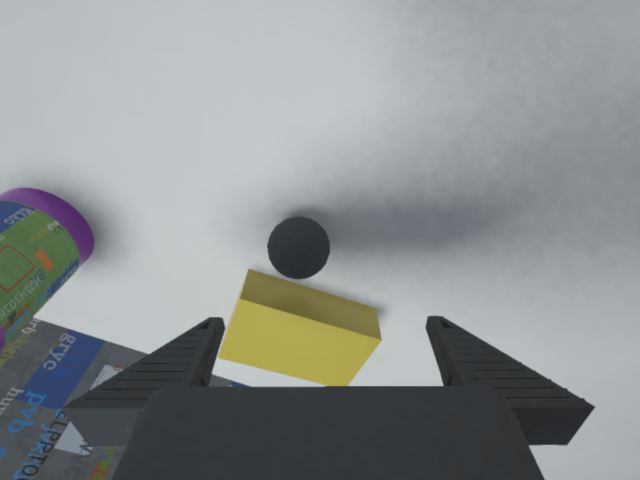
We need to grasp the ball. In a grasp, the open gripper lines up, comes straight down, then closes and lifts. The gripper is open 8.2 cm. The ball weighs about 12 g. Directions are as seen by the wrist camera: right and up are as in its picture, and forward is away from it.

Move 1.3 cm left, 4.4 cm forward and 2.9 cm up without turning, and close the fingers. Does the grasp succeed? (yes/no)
yes

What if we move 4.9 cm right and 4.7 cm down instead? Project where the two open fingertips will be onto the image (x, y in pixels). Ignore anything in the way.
[343, 437] and [545, 436]

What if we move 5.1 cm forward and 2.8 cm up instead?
[249, 250] and [397, 249]

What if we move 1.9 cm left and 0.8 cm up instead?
[178, 302] and [380, 301]
